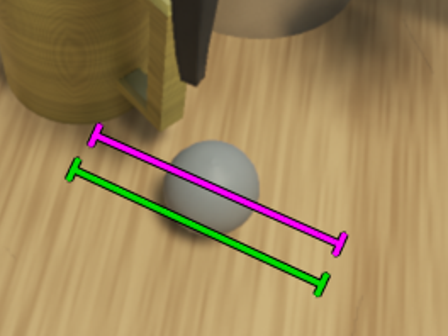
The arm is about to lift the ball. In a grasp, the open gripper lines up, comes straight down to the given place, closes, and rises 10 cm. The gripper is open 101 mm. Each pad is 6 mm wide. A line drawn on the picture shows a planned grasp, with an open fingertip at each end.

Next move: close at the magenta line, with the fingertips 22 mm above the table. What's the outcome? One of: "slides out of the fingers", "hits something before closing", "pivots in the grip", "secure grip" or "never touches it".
secure grip
